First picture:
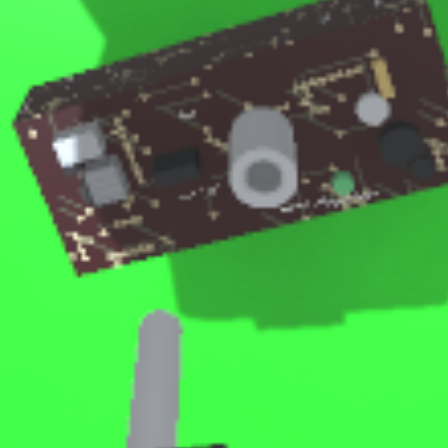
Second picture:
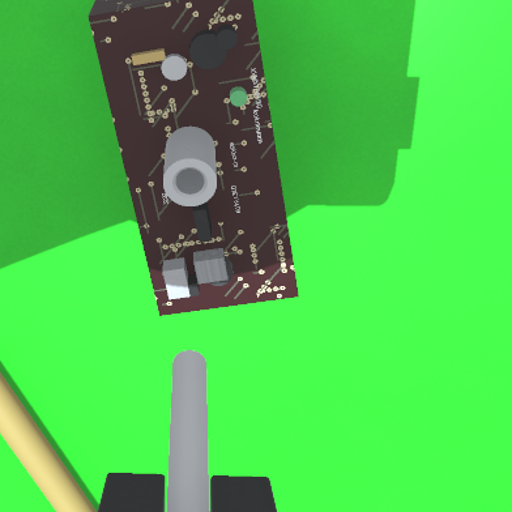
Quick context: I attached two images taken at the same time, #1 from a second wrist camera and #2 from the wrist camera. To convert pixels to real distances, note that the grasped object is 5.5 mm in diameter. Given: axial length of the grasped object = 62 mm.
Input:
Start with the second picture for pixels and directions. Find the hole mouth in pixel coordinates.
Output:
[189, 182]

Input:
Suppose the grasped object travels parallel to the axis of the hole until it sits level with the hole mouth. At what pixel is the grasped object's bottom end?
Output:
[190, 243]

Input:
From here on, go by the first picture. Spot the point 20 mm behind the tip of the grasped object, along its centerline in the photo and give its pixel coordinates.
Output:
[152, 434]

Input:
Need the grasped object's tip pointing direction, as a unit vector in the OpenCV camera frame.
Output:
[0.12, -0.31, 0.94]

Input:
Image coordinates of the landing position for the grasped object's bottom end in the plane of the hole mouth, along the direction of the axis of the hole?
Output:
[177, 187]

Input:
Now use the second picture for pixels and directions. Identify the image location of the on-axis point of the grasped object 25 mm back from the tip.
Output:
[188, 479]

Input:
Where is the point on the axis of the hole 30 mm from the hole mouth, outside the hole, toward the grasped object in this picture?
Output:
[189, 267]

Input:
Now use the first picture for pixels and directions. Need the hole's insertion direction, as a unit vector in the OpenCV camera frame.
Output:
[0.15, -0.32, 0.94]

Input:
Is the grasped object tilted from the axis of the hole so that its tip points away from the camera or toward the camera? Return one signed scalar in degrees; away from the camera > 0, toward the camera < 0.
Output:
0

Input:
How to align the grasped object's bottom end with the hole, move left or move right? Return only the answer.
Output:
Right

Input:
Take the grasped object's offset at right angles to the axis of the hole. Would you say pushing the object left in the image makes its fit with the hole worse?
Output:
Yes

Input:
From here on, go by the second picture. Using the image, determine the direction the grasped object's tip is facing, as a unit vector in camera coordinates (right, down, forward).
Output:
[0.05, -0.38, 0.93]

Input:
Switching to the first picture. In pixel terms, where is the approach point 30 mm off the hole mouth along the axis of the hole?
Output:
[268, 287]

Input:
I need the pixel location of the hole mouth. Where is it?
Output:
[263, 179]

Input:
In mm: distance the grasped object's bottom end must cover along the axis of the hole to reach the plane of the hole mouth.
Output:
36.5 mm

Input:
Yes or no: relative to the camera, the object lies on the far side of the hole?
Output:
Yes

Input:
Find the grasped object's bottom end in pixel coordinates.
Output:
[161, 325]

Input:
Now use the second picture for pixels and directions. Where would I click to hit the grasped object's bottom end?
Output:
[189, 361]
